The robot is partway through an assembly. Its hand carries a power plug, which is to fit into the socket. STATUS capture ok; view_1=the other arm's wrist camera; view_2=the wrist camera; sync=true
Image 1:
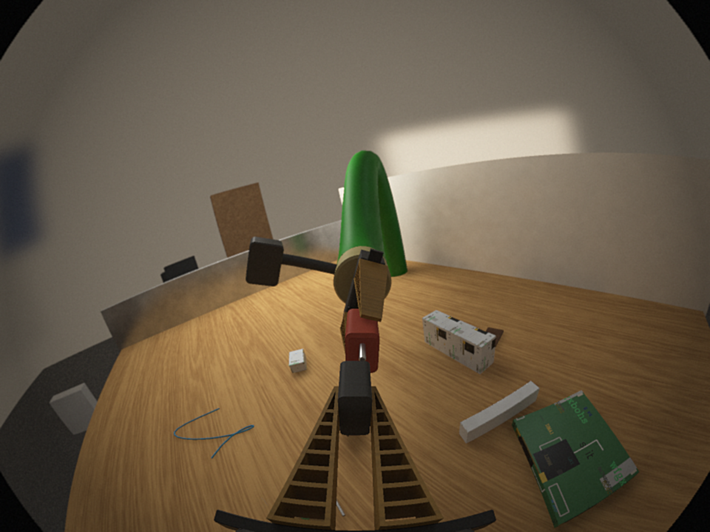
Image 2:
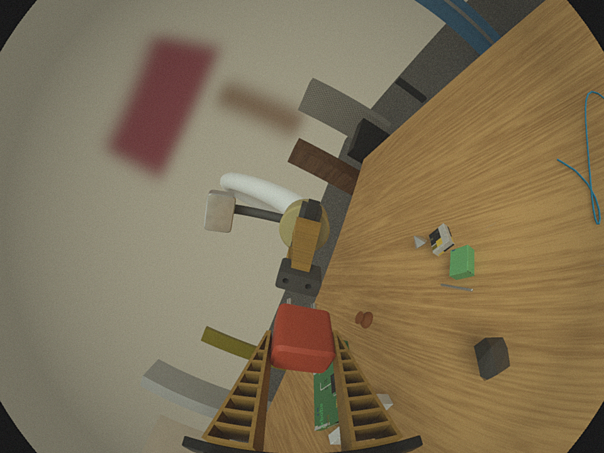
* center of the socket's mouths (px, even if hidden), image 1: (353,381)
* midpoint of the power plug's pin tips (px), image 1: (362,371)
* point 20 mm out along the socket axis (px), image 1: (353,359)
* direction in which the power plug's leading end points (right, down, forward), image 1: [-0.02, 0.30, -0.95]
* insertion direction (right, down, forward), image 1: [0.00, 0.36, -0.93]
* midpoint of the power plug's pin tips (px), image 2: (301,302)
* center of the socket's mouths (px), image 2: (297,283)
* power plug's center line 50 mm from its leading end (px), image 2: (302,355)
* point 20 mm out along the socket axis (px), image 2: (294,298)
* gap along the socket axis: 15.6 mm
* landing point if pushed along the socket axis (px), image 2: (302,290)
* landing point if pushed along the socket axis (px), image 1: (362,388)
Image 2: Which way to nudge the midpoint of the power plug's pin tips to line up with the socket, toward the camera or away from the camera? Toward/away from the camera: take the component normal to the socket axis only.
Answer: toward
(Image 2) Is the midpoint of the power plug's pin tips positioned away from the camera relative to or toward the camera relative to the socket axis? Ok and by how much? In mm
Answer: away, 6.4 mm
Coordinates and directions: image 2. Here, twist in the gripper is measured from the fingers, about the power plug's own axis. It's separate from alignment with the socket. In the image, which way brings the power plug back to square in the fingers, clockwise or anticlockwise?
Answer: anticlockwise
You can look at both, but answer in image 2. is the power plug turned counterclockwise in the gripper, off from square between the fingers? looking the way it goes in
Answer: no
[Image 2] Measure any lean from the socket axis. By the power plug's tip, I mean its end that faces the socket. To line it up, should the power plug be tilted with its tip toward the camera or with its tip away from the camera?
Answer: Tilt it 2° with its tip away from the camera.
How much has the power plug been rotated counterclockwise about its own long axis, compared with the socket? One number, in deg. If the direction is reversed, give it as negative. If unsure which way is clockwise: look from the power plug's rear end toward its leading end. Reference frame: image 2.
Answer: 0
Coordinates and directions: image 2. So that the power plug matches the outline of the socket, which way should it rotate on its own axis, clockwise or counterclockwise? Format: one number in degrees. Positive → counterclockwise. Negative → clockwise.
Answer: 0
